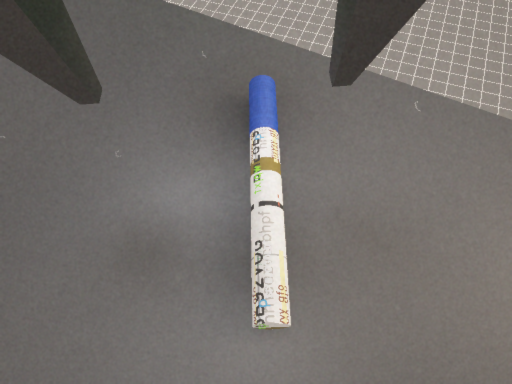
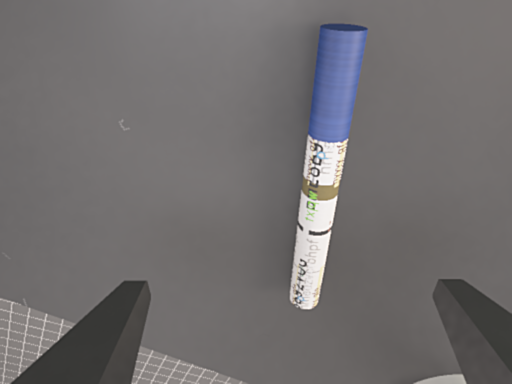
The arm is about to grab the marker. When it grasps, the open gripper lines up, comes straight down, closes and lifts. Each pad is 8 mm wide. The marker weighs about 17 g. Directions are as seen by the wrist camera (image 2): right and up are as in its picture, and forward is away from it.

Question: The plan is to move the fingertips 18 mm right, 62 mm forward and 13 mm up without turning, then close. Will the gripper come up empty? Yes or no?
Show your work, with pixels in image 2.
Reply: Open fingertips: (226, 226) and (408, 225)
Their height above the table: 9 mm
Way in: clear.
The fingers overlap it by 7 mm from their tips.
Width at the pads: 15 mm
Once gripped, the pads press on it about 5° from head-on.
Weight: about 17 g
Center of mass: (319, 194), 18 mm horizontally from the middle of where it's gripped
The pads can hold that.
Answer: No
